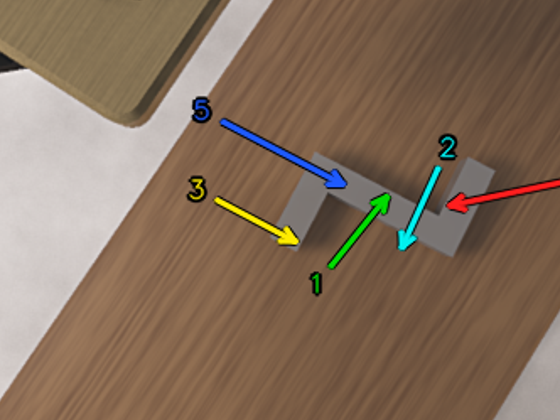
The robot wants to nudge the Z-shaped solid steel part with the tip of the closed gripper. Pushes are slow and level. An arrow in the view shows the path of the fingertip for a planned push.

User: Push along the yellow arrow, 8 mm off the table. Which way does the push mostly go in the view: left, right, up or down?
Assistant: right

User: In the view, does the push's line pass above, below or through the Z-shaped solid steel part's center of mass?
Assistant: Below it

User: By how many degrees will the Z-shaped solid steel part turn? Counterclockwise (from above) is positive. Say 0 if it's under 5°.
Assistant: 8
